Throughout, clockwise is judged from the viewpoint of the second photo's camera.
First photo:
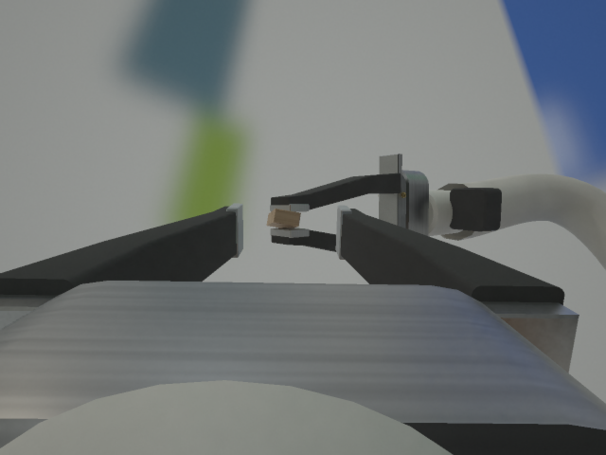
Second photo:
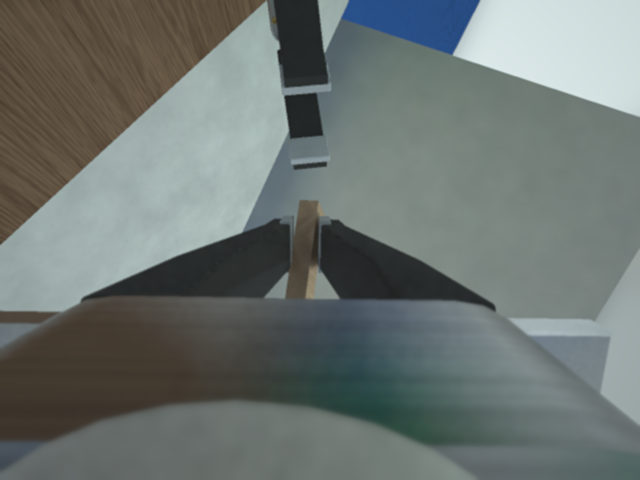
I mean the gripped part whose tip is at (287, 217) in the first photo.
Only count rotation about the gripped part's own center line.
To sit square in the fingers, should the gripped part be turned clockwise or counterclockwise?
Clockwise

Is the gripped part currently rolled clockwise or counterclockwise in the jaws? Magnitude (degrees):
Counterclockwise, 11°
